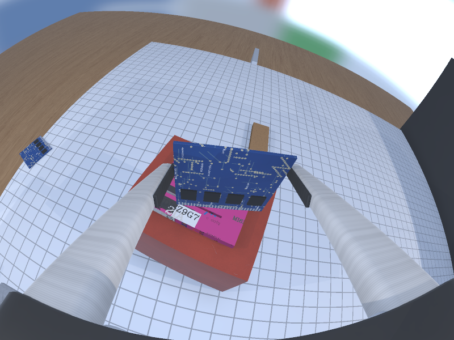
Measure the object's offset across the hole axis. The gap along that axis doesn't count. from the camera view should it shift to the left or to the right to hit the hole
to the left
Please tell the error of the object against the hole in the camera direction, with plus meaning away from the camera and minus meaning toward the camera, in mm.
-17.3 mm
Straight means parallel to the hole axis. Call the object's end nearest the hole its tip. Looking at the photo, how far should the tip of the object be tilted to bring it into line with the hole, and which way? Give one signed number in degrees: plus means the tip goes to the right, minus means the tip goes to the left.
-3°
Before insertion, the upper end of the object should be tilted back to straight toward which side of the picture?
Right
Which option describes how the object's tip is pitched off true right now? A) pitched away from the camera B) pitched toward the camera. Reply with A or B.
A
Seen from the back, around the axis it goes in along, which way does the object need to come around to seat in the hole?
Clockwise
